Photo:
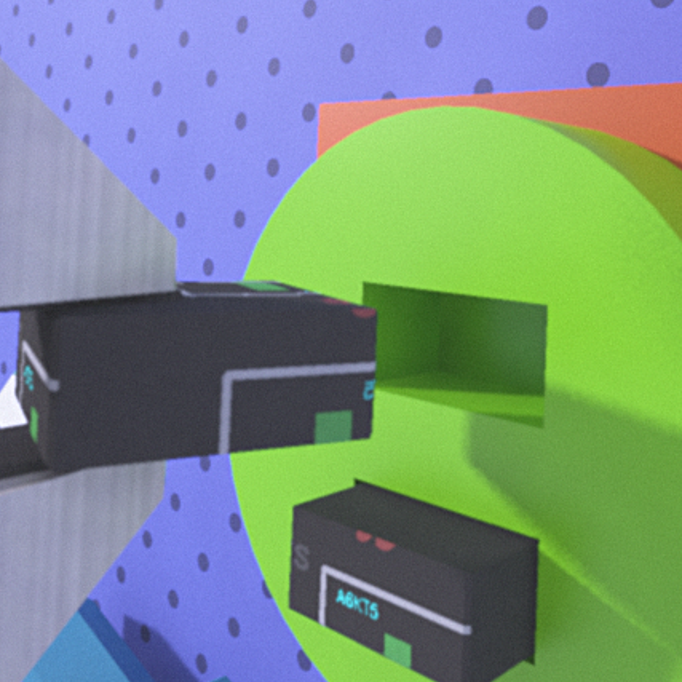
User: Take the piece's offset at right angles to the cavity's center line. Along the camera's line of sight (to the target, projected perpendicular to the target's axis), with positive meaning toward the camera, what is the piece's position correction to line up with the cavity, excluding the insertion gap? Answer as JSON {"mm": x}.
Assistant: {"mm": 2}
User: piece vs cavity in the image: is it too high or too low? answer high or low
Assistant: high
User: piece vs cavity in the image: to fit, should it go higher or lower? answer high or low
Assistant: low
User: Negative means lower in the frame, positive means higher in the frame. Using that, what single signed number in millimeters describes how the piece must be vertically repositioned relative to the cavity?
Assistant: -1 mm
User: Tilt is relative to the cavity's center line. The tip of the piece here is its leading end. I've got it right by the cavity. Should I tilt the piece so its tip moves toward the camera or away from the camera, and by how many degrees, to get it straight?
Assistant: Tip away from the camera, 20°
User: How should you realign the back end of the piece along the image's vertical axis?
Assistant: Tilt it down
